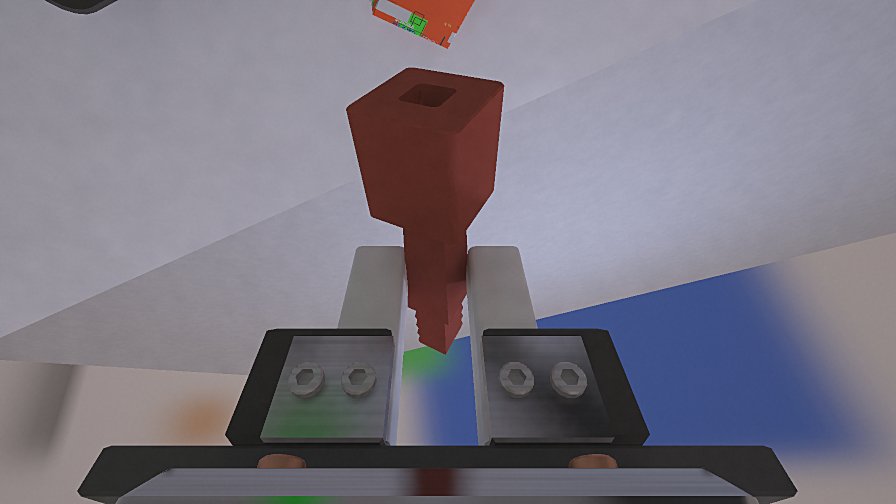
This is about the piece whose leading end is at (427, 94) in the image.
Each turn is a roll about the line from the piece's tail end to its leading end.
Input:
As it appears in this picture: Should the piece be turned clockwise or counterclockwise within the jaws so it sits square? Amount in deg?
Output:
28 degrees counterclockwise

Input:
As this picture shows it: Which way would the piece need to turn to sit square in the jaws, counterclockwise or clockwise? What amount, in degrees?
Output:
28 degrees counterclockwise

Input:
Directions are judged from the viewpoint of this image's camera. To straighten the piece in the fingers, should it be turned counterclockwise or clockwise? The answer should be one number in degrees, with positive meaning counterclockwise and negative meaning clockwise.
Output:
28
